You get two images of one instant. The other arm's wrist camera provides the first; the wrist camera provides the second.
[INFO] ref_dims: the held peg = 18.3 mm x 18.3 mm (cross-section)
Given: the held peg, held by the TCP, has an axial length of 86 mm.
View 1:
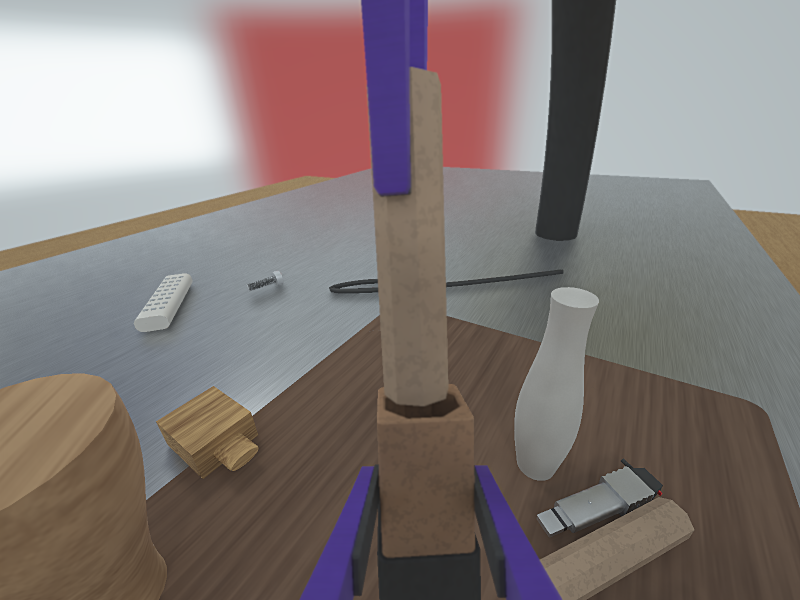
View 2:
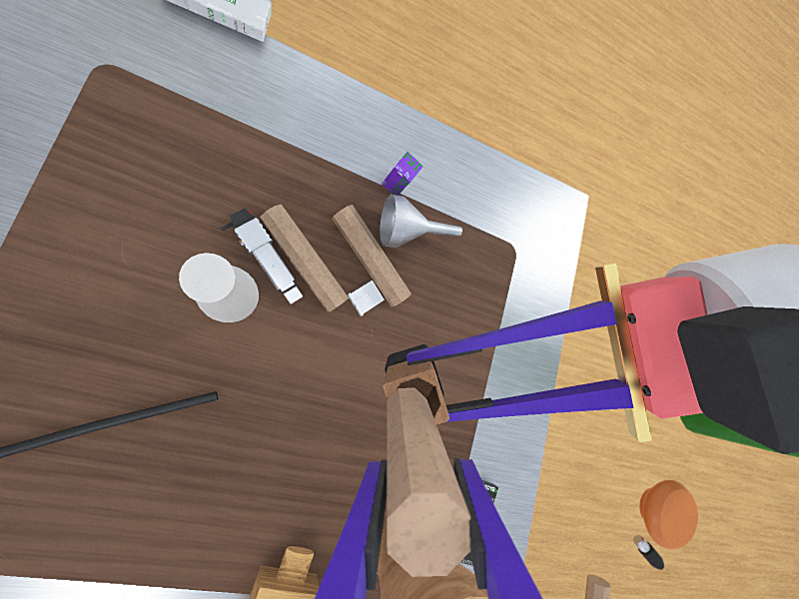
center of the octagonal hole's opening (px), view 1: (421, 400)
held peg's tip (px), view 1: (416, 391)
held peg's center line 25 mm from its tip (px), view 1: (413, 310)
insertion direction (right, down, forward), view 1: [0.04, 0.99, 0.12]
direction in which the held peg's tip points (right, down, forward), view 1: [0.05, 0.98, 0.17]
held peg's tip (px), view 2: (407, 407)
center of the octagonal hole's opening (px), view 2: (416, 402)
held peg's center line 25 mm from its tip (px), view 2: (410, 428)
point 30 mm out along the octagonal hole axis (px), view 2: (418, 427)
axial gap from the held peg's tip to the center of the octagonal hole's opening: 1 mm
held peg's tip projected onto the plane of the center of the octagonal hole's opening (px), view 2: (407, 407)
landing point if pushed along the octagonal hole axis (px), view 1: (416, 394)
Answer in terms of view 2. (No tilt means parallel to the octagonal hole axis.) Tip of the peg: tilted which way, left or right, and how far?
3° to the left
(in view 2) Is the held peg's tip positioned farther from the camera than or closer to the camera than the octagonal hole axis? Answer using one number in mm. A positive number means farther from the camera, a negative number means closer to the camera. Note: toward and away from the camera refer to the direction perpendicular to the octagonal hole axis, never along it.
2
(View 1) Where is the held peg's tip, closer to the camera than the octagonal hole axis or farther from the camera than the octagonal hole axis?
farther
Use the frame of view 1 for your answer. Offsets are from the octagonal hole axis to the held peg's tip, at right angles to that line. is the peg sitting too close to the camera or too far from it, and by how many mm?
too far from the camera, 5 mm
